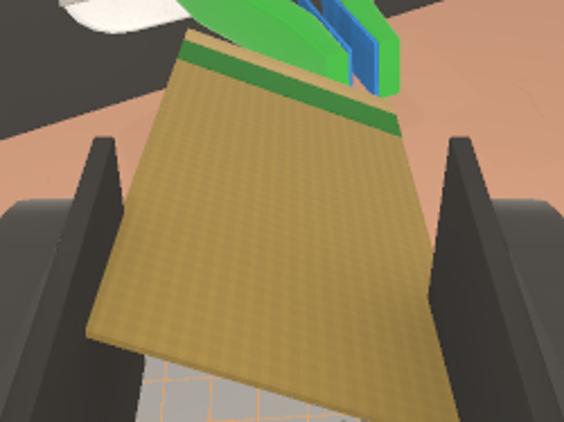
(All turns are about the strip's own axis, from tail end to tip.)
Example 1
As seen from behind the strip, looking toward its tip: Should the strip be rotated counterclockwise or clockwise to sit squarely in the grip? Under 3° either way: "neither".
counterclockwise
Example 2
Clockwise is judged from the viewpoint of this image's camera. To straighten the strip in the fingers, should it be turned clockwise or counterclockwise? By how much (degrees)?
counterclockwise, 21°
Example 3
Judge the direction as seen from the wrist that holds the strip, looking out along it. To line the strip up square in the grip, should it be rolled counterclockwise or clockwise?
counterclockwise
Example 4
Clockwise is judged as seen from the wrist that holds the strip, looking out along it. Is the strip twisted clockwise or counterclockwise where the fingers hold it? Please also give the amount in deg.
clockwise, 21°
